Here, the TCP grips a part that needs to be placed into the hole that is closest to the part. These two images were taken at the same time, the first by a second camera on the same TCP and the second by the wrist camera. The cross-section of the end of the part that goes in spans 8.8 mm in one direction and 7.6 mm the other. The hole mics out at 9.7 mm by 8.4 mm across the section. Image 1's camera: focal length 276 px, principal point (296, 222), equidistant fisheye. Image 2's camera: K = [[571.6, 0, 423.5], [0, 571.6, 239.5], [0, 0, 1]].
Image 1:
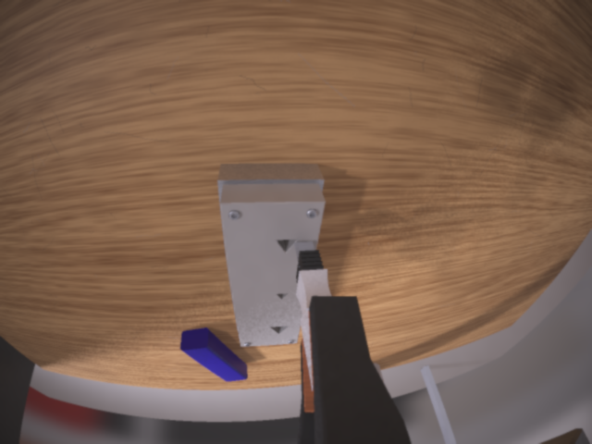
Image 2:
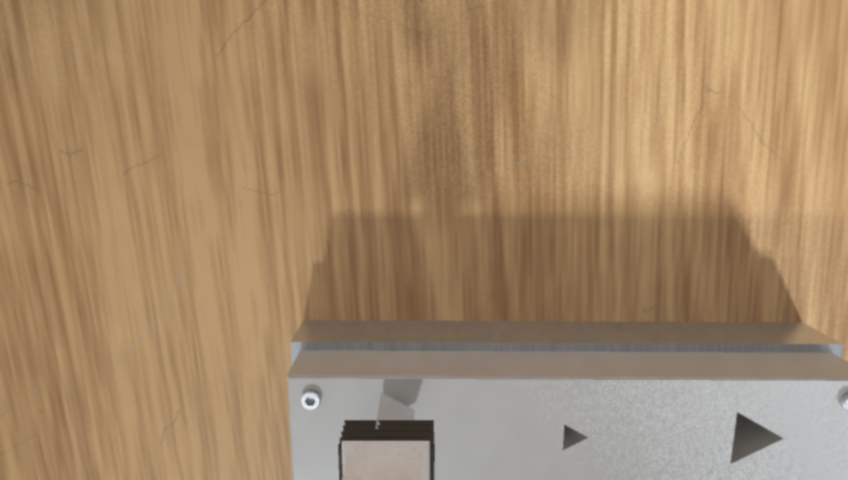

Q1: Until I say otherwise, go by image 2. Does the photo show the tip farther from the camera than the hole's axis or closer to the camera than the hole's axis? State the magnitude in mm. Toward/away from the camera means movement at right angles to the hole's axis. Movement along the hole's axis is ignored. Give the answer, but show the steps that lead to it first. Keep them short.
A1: Image 2: tip at (392, 409), hole at (393, 436)
Image 1: tip at (302, 245), hole at (286, 244)
Let g be the gap along the axis, d the offset away from image 2's camera, and s the offset to the right in image 2
s ≈ -0.8 mm
In image 2 it looks -5.9 mm out along the axis: 0.52 g + 0.85 d = -5.9
In image 1 it looks 1.7 mm out along the axis: 0.71 g - 0.19 d + 0.68 s = 1.7
Solving: g = 1.1 mm, d = -7.6 mm
So: 7.6 mm closer
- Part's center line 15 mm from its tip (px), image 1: (308, 269)
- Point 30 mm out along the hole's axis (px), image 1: (295, 297)
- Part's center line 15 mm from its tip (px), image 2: (388, 446)
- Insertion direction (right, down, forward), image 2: [0.00, -0.21, 0.98]
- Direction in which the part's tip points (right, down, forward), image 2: [0.00, -0.21, 0.98]
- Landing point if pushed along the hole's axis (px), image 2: (392, 407)
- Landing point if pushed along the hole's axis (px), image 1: (302, 243)
